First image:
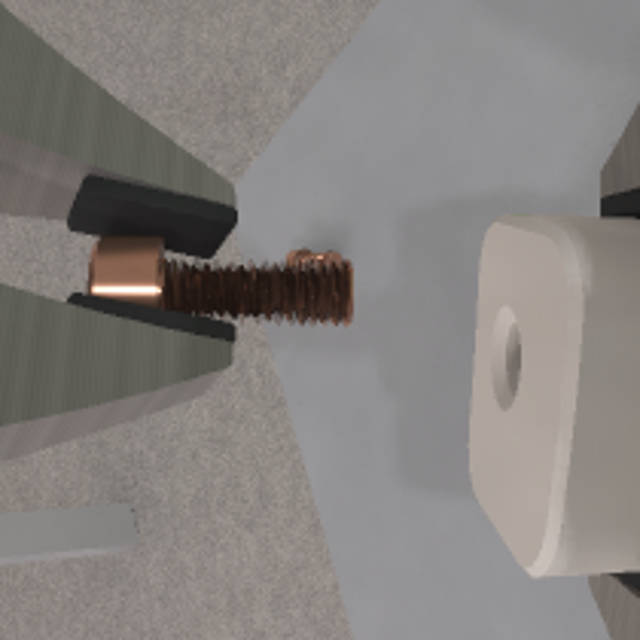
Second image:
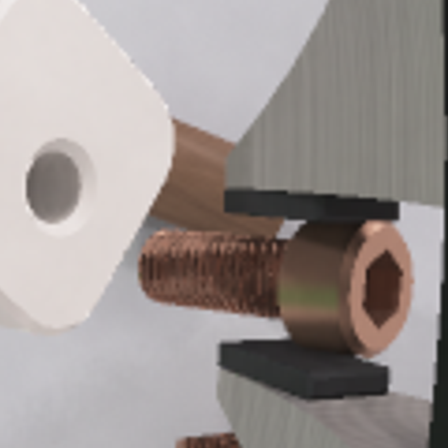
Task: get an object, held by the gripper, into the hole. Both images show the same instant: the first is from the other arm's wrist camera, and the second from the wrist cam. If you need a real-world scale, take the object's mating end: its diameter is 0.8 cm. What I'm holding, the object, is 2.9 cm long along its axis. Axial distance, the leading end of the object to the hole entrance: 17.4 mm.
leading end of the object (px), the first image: (350, 292)
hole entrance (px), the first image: (505, 358)
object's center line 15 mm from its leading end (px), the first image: (218, 291)
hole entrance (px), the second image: (61, 187)
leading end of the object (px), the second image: (161, 266)
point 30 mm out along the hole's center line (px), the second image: (251, 193)
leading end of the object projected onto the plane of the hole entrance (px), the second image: (59, 255)
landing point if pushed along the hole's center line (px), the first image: (497, 294)
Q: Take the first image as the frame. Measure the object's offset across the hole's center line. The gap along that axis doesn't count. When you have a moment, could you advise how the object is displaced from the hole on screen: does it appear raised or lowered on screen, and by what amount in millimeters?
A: Raised, 7.2 mm
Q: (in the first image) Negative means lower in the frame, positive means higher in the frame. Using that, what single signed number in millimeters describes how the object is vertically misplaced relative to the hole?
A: +7.2 mm
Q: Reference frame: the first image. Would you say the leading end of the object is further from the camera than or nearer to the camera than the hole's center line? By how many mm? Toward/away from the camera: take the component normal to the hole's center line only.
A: 3.6 mm further
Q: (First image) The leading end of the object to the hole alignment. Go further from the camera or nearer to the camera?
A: nearer
